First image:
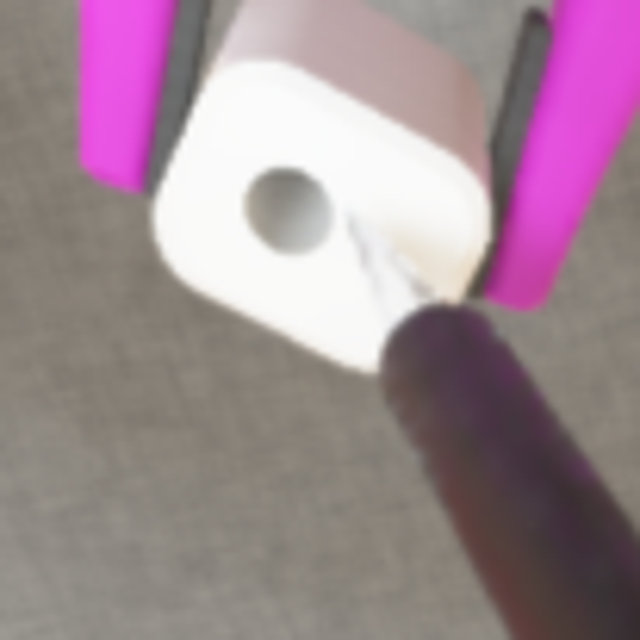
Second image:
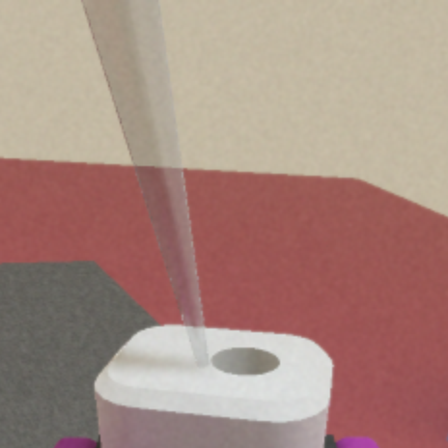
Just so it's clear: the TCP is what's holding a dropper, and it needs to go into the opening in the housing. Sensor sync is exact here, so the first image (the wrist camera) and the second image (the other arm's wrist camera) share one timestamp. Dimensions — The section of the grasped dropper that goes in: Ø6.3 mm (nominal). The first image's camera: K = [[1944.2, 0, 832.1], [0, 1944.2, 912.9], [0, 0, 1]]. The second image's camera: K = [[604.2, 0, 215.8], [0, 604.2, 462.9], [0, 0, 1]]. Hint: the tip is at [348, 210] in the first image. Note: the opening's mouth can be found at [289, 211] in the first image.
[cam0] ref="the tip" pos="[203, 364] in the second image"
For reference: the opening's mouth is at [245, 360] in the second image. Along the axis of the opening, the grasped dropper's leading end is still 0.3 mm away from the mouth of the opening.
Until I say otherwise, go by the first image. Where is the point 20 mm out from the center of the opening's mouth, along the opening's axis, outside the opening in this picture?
[268, 293]

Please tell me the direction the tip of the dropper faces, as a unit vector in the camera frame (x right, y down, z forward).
[-0.36, -0.55, 0.76]

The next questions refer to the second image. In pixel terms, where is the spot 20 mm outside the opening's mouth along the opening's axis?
[254, 142]

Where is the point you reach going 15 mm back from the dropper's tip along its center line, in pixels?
[168, 211]

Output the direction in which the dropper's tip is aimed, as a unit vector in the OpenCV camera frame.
[0.19, 0.78, 0.60]

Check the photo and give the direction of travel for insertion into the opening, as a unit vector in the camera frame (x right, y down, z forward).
[-0.01, 0.83, 0.55]

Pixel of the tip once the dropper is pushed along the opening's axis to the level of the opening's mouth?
[203, 367]

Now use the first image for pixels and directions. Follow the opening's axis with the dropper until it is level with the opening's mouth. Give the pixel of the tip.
[348, 208]

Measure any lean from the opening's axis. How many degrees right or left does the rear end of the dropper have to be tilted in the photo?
11° left.

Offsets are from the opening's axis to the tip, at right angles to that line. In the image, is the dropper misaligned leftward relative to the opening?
No

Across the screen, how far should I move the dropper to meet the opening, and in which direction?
4.3 mm to the left

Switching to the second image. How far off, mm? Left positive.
4.3 mm
